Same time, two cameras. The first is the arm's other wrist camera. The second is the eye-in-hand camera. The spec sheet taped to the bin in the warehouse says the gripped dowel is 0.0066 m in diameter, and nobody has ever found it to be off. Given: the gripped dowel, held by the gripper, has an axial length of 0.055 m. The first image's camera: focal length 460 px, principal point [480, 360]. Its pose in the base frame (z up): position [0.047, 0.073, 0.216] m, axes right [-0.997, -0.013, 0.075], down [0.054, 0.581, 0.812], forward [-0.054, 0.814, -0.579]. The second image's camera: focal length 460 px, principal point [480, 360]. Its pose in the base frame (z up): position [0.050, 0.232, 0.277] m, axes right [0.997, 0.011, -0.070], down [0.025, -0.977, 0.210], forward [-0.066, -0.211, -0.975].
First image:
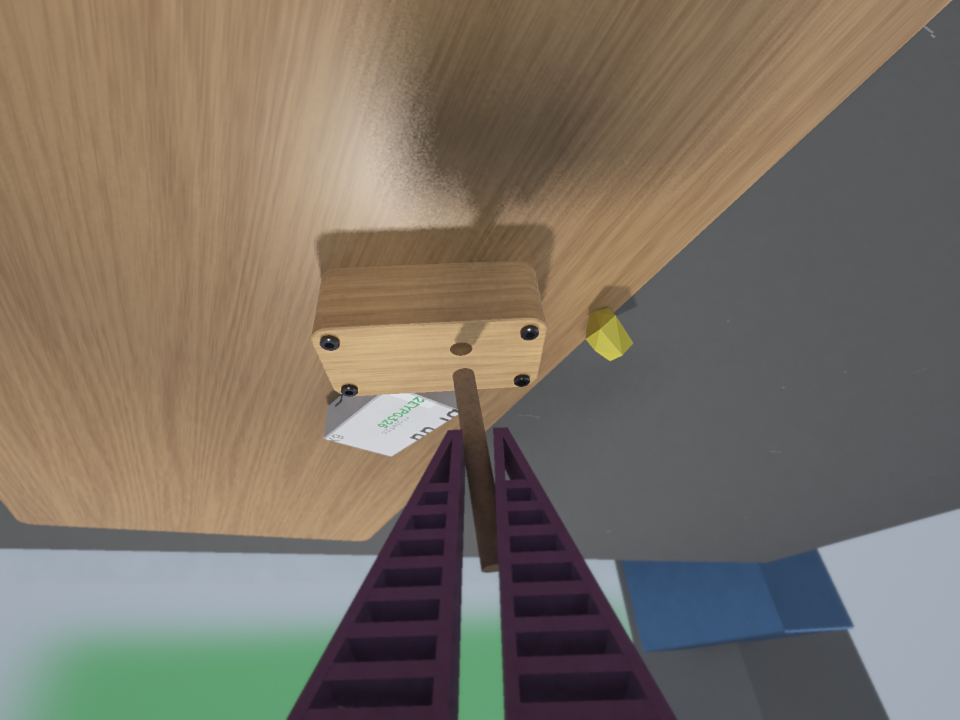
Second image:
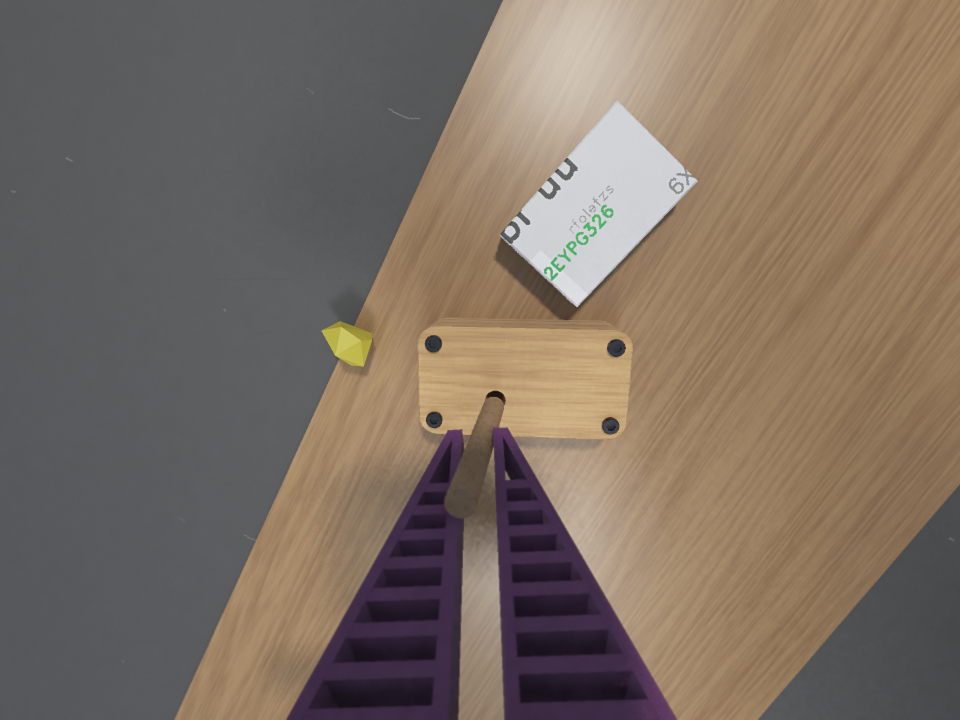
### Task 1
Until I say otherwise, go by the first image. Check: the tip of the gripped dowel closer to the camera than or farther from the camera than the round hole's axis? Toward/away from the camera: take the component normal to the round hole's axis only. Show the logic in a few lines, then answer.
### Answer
The first image: tip at [463, 374], round hole at [461, 349]
The second image: tip at [493, 406], round hole at [495, 400]
Let g be the gap along the axis, d the offset away from the first image's camera, and s the offset to the right in the first image
s ≈ 0.2 mm
In the first image it looks 7.7 mm out along the axis: 0.8 g + 0.6 d = 7.7
In the second image it looks 2.0 mm out along the axis: 0.3 g - 0.95 d + 0.12 s = 2.0
Solving: g = 9.0 mm, d = 0.8 mm
=> farther
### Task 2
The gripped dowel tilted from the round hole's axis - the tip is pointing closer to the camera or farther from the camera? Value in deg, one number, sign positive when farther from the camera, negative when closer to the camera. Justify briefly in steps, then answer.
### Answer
Tip at [463, 374]
50 mm back along its center line: [491, 546]
If it were straight, that would be at [474, 551]
The difference has a component of 2.5 px closer to the camera
At about 1.05 px/mm, that's 2.5 / 1.05 = 2.4 mm
Its back end leans asin(2.4 / 50) = 3° that way, so its tip points farther from the camera
=> +3
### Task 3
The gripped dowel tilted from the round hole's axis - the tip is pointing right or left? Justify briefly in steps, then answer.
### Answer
Tip at [463, 374]
50 mm back along its center line: [491, 546]
If it were straight, that would be at [474, 551]
The difference has a component of 17.1 px right
At about 4.28 px/mm, that's 17.1 / 4.28 = 4.0 mm
Its back end leans asin(4.0 / 50) = 5° that way, so its tip points left
=> left
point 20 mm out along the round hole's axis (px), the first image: [464, 405]
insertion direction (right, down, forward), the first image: [-0.08, -0.81, 0.58]
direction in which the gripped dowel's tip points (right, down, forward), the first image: [-0.15, -0.78, 0.61]
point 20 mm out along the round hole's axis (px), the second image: [492, 420]
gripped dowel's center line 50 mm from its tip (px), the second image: [464, 491]
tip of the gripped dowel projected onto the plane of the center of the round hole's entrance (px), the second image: [494, 398]
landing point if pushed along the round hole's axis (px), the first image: [461, 350]
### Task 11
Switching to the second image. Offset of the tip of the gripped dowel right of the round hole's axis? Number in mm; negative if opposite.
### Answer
-0.3
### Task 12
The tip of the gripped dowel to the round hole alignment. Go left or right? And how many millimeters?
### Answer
right, 0.3 mm
